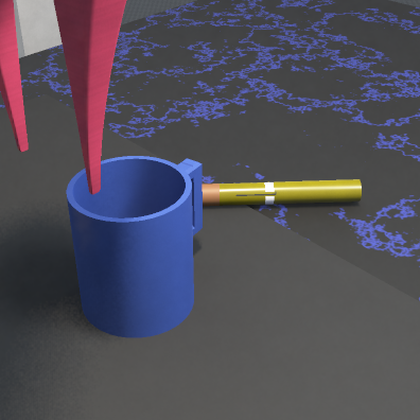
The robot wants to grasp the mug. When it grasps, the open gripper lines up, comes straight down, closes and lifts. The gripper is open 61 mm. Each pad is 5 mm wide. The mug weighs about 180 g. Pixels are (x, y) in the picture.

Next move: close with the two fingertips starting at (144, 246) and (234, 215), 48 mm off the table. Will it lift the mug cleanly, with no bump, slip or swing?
Yes
